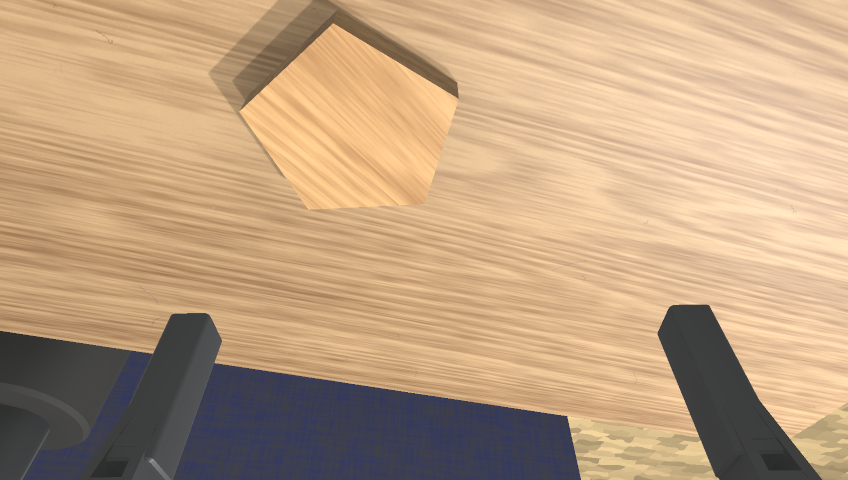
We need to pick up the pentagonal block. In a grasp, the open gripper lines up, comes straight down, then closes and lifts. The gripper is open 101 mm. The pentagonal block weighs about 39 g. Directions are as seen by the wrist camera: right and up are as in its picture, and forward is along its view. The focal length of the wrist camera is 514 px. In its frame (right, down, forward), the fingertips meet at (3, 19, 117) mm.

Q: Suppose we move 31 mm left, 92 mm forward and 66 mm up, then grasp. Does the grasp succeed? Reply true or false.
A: true

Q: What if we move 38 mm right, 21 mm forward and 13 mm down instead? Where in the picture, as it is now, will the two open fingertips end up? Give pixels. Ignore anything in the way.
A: (390, 362) and (769, 356)

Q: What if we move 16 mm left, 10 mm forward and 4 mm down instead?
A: (171, 336) and (578, 330)
